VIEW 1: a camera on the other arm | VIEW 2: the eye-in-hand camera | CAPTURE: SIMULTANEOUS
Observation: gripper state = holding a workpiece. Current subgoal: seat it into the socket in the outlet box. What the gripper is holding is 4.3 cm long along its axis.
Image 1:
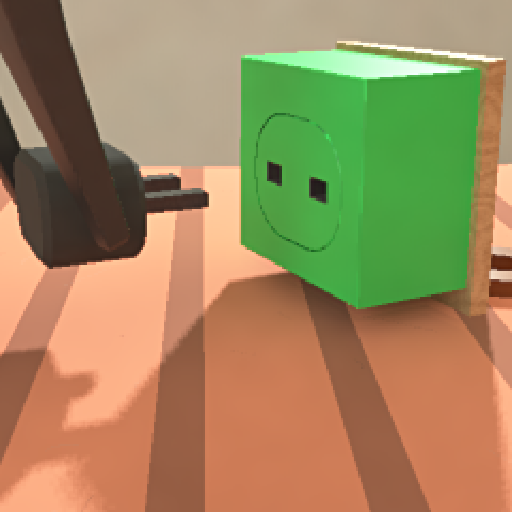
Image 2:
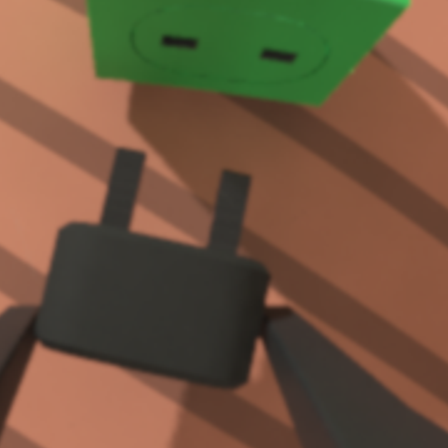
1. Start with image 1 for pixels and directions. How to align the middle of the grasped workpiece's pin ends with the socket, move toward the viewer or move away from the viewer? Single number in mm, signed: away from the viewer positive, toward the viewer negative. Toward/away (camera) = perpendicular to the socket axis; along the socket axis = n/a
-7
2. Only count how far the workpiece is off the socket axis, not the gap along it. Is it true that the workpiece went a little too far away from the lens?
Yes
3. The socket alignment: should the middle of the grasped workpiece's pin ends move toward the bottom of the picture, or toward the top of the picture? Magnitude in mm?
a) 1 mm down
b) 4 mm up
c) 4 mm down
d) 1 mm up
a
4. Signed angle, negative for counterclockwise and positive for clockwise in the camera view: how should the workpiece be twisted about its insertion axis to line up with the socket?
2°
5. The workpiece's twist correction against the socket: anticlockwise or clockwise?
The twist correction is clockwise.
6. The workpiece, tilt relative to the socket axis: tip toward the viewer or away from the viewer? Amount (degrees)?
7° toward
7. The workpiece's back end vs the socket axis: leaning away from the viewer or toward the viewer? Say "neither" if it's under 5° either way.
Away
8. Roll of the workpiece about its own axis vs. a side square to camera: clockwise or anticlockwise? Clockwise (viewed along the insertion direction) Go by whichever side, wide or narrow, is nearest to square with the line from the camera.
Clockwise
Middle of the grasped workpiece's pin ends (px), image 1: [191, 189]
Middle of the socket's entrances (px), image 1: [295, 181]
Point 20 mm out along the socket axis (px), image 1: [228, 189]
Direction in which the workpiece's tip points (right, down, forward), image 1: [0.95, -0.11, 0.29]
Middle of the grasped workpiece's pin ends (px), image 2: [184, 161]
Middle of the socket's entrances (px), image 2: [229, 48]
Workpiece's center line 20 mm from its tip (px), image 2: [163, 256]
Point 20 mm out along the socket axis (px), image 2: [223, 133]
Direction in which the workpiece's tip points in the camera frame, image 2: [0.22, -0.97, 0.07]
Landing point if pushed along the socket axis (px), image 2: [194, 45]
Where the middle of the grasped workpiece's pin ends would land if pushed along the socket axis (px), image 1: [280, 178]
